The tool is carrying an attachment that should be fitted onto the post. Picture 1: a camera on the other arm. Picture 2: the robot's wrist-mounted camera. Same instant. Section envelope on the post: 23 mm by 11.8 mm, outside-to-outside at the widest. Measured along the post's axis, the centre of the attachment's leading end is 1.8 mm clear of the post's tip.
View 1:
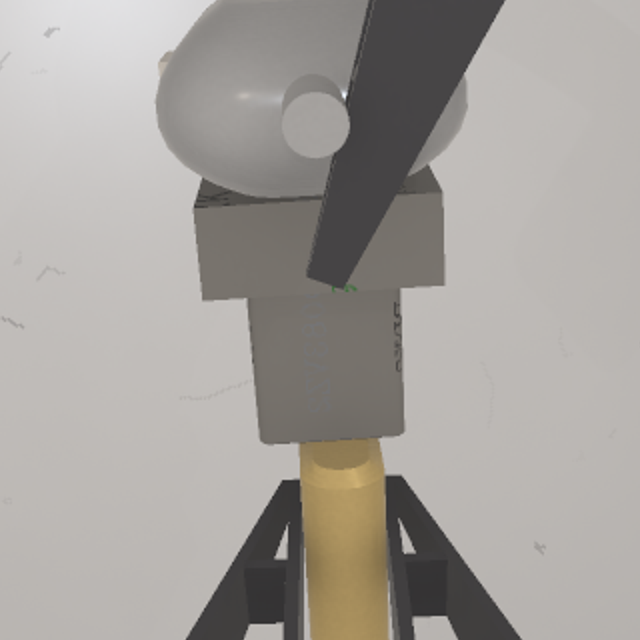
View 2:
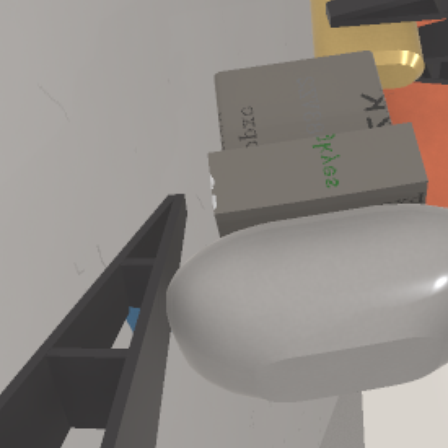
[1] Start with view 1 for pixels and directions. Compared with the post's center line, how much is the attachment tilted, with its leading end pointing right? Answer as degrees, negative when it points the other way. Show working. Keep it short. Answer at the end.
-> Leading end at (328, 392)
50 mm back along its center line: (308, 71)
If it were straight, that would be at (311, 67)
The difference has a component of 2.6 px left
At about 7.01 px/mm, that's 2.6 / 7.01 = 0.4 mm
Its back end leans asin(0.4 / 50) = 0° that way
Answer: 0
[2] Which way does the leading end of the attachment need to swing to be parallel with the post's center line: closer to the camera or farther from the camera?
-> Closer
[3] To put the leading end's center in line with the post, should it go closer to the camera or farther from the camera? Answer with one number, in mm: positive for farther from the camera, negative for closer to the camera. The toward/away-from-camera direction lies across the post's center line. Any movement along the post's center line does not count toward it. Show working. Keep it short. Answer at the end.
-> View 1: leading end at (328, 392), post at (339, 442)
View 2: leading end at (296, 93), post at (371, 78)
Let g be the gap along the axis, d the offset away from view 1's camera, and s the offset to the right in view 1
s ≈ -1.3 mm
In view 1 it looks 7.9 mm out along the axis: 0.92 g + 0.39 d = 7.9
In view 2 it looks -15.8 mm across the axis (right is positive): -0.99 d + 0.11 s = -15.8
Solving: g = 1.9 mm, d = 15.8 mm
Answer: -15.8
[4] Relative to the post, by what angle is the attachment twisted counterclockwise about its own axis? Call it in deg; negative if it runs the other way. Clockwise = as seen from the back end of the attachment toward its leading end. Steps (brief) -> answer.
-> Across its leading end, its midline runs from (261, 396) to (395, 387)
Matched to the post, that would run from (261, 396) to (395, 387)
So it's rolled about 0°
Answer: 0
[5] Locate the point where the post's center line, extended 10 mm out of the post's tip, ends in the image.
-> (336, 376)
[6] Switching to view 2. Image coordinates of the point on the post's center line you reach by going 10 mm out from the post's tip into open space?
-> (376, 115)
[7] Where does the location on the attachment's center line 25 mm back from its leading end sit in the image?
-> (315, 193)
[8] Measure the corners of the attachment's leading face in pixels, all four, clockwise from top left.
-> (212, 71), (372, 48), (371, 112), (225, 134)
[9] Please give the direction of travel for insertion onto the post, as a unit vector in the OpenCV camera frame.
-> [-0.07, -0.73, 0.68]
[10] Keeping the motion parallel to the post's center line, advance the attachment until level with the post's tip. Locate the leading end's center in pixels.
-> (295, 86)
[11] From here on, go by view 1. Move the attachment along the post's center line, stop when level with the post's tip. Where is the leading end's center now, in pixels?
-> (329, 403)
